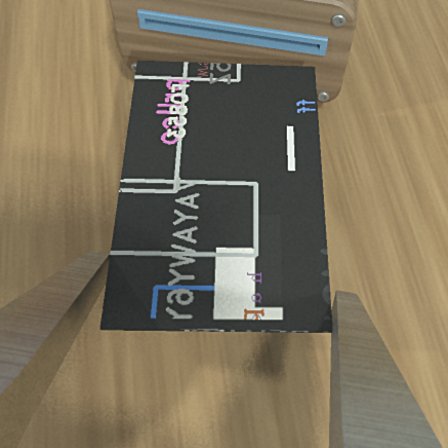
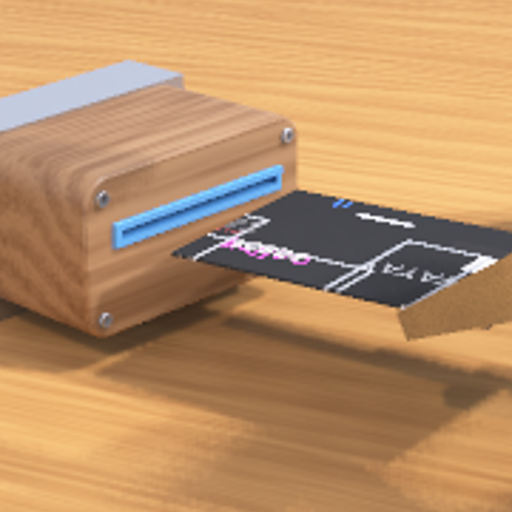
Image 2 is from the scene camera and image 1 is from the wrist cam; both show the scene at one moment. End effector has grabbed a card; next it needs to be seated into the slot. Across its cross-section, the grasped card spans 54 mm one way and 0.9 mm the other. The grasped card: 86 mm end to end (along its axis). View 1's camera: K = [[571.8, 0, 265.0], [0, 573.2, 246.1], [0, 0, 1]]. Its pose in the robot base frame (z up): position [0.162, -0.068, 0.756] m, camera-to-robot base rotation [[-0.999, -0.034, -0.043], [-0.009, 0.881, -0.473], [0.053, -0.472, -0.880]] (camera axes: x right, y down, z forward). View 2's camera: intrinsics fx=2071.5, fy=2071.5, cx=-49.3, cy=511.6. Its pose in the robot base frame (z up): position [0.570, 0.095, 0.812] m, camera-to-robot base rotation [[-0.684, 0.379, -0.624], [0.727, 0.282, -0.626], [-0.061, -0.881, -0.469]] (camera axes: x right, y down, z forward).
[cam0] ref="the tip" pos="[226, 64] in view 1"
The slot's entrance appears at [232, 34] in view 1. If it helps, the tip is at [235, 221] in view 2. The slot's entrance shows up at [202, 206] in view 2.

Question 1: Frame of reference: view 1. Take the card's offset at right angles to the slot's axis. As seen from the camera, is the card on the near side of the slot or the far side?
far
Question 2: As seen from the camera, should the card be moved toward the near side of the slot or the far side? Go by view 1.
near
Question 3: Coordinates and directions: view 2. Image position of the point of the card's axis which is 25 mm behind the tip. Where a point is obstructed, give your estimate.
[319, 239]
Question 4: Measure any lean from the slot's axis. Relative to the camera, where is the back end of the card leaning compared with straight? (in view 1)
Toward the camera
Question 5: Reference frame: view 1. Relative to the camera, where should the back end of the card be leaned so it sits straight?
Away from the camera
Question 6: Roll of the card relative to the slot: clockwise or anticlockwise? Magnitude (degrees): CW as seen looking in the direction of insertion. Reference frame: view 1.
0.0°
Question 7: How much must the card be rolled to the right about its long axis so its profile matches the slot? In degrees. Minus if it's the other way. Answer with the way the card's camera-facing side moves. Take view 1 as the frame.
0.0
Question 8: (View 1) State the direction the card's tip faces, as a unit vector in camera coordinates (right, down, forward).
[-0.01, -0.88, 0.48]
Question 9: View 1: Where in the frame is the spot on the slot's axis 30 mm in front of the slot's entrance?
[213, 106]
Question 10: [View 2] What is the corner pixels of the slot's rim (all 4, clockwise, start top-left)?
[121, 230], [277, 174], [277, 183], [122, 240]
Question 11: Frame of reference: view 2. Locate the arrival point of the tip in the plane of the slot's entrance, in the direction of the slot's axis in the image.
[203, 210]
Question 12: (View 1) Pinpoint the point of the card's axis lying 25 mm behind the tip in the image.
[224, 127]
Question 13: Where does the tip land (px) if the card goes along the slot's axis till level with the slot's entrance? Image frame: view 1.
[233, 37]
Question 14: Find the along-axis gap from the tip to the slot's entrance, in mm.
11
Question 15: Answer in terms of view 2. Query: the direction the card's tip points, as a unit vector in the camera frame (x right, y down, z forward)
[-0.74, -0.26, 0.62]
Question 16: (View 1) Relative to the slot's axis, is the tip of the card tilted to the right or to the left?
left
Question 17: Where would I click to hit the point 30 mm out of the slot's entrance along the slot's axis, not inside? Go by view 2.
[288, 234]
